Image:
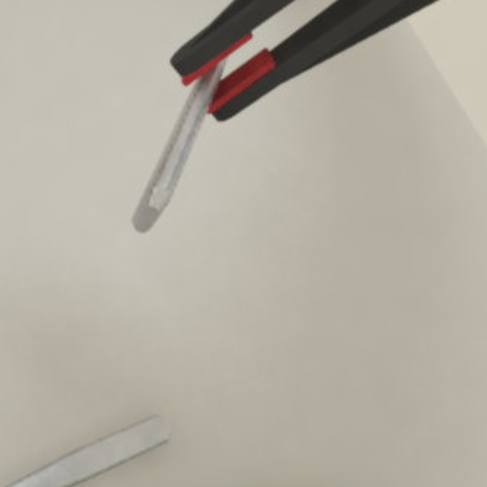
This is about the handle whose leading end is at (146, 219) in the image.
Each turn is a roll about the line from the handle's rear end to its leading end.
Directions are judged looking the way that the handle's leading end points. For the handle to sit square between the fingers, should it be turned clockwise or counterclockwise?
Counterclockwise
